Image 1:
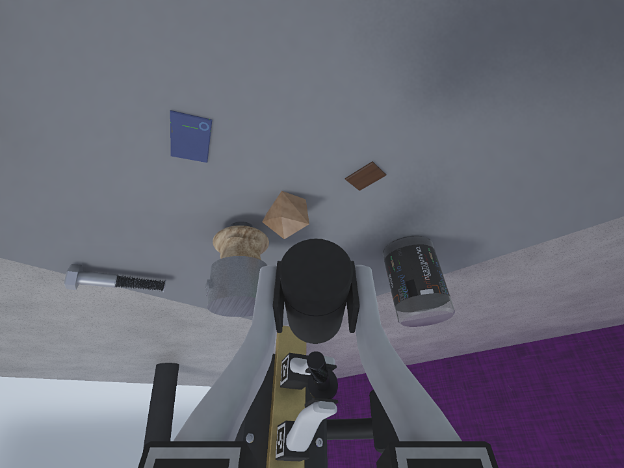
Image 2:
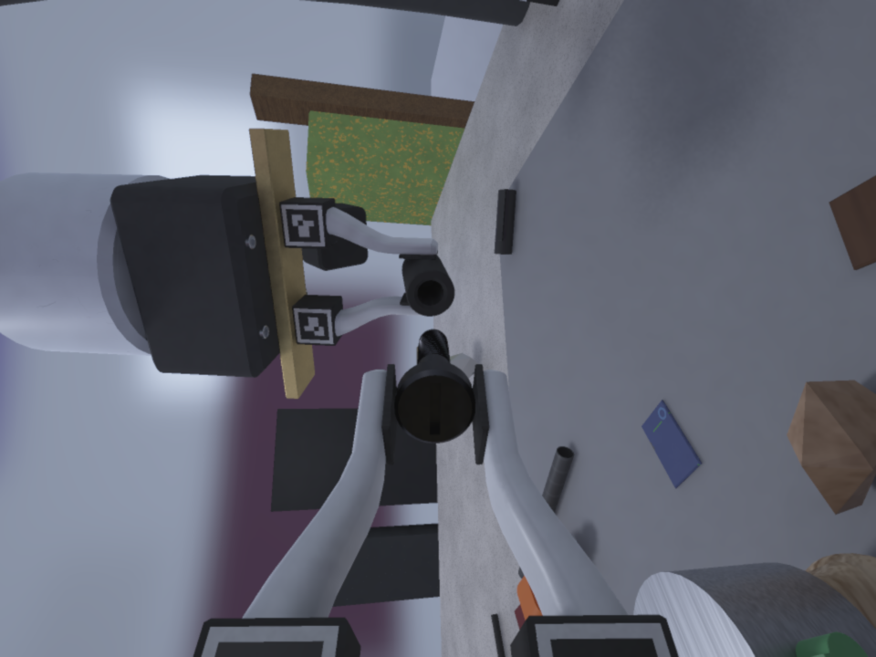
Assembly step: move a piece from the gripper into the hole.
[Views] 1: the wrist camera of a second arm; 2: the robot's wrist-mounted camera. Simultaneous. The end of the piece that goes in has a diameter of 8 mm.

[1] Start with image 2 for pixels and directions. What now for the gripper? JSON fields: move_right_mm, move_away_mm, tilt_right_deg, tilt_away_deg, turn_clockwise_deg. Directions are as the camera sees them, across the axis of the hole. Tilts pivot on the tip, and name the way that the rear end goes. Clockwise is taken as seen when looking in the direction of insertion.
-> {"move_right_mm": 3.7, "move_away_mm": 1.7, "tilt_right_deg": 4, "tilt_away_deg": 8, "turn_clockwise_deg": 0}
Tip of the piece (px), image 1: (315, 360)
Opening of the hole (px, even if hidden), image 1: (315, 316)
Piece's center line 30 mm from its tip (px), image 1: (321, 380)
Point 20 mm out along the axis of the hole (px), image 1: (314, 335)
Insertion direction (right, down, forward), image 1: [0.00, -0.57, -0.82]
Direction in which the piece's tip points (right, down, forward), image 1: [-0.11, -0.65, -0.75]
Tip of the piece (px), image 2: (433, 342)
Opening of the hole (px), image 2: (430, 294)
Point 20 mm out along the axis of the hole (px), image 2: (437, 314)
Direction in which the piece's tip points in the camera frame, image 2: [-0.02, -0.29, 0.96]
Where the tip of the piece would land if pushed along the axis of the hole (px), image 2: (419, 292)
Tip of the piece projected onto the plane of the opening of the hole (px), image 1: (316, 328)
